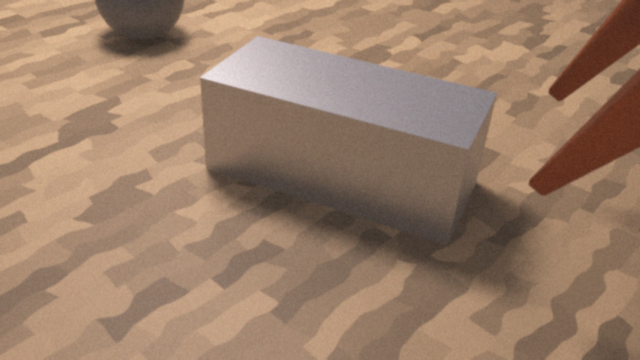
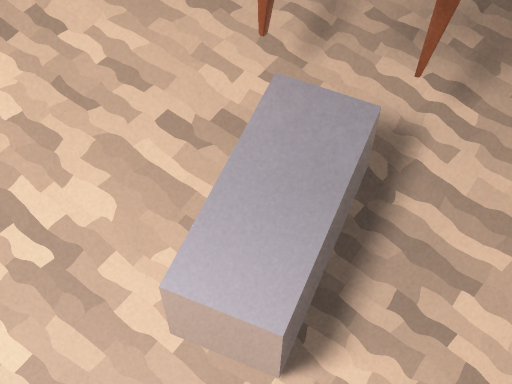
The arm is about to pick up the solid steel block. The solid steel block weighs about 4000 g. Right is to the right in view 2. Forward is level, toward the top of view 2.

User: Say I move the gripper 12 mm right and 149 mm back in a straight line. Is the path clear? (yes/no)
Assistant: no
